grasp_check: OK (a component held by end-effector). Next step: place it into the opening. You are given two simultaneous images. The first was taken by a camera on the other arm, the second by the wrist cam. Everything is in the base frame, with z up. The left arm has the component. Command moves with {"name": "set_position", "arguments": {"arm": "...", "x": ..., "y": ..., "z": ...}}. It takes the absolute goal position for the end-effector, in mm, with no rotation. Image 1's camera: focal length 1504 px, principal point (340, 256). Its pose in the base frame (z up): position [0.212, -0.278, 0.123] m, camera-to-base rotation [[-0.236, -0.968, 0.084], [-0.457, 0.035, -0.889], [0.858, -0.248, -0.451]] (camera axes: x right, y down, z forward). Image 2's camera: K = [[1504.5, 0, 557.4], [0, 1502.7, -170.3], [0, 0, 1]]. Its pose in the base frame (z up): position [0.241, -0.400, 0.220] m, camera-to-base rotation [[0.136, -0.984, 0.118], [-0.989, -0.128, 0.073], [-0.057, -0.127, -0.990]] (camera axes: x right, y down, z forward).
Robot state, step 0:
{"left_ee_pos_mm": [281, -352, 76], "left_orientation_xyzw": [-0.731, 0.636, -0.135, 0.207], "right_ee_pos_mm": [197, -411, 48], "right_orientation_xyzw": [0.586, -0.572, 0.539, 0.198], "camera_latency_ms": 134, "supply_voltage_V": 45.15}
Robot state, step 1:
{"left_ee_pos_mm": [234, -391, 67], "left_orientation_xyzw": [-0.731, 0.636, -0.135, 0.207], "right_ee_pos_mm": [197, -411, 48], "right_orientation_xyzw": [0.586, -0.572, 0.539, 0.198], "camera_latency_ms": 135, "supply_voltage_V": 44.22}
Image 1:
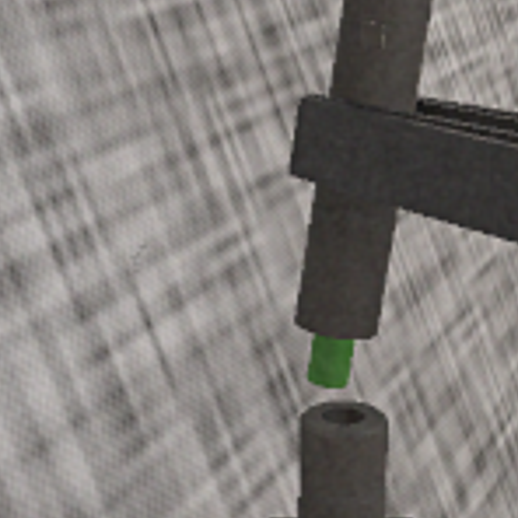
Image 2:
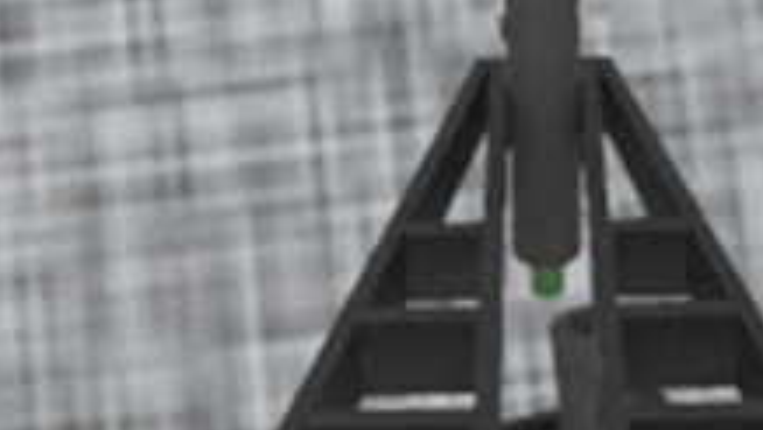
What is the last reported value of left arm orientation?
[-0.731, 0.636, -0.135, 0.207]

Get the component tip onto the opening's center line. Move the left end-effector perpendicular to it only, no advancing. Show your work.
Now at [234, -391, 67]
Move by [1, -4, 0]
x: 234 + 1 = 235
y: -391 - 4 = -395
z: 67 + 0 = 67
=> {"name": "set_position", "arguments": {"arm": "left", "x": 235, "y": -395, "z": 67}}

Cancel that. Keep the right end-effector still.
{"name": "set_position", "arguments": {"arm": "right", "x": 197, "y": -411, "z": 48}}
